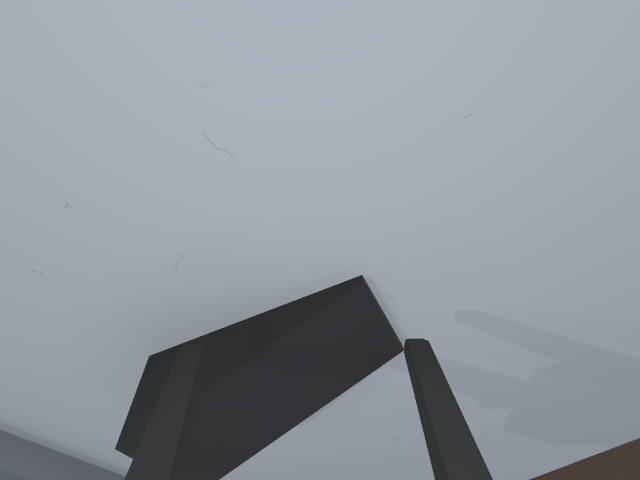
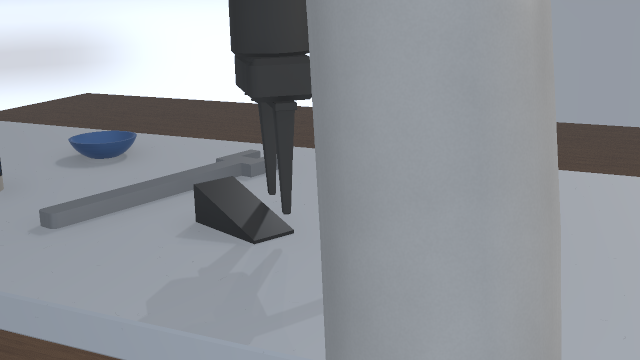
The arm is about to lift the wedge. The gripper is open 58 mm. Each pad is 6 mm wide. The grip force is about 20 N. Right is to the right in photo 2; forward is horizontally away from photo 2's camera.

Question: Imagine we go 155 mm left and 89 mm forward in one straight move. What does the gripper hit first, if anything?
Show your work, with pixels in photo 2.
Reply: Path of the gripper's tip: [279, 203] to [119, 182]
Height above the table: 22 mm to 21 mm
After 33 mm, a finger hits the wedge at [237, 180].
Answer: The wedge
